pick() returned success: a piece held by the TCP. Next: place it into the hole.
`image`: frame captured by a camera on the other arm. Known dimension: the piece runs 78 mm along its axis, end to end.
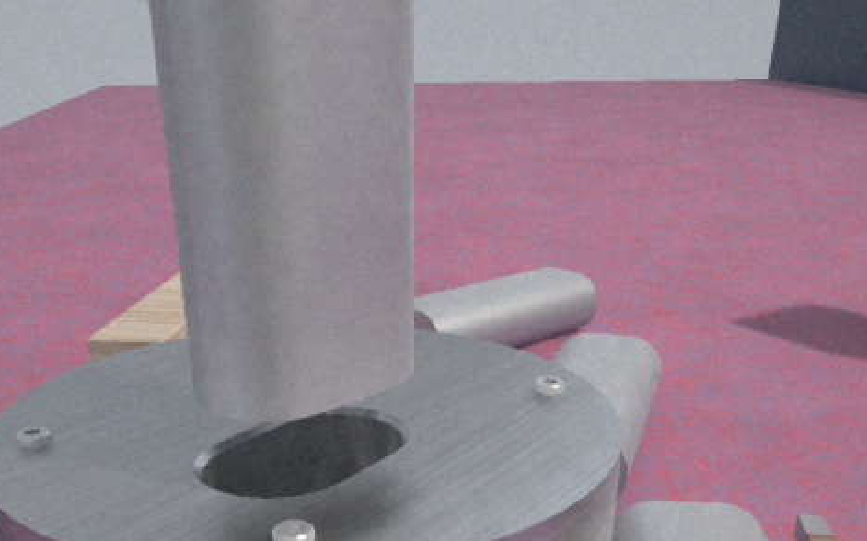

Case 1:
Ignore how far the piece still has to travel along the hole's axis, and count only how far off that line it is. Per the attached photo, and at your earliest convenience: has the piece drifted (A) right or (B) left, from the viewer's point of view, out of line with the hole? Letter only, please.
A
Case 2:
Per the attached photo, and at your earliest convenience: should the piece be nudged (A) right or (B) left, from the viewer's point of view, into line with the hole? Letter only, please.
B
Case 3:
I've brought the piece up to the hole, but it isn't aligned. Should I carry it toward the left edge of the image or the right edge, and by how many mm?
The left edge, 0.8 mm
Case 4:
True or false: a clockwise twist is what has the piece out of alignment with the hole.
True
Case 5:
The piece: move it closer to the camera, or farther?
Farther
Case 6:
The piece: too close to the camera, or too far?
Too close
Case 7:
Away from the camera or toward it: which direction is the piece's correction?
Away from the camera.
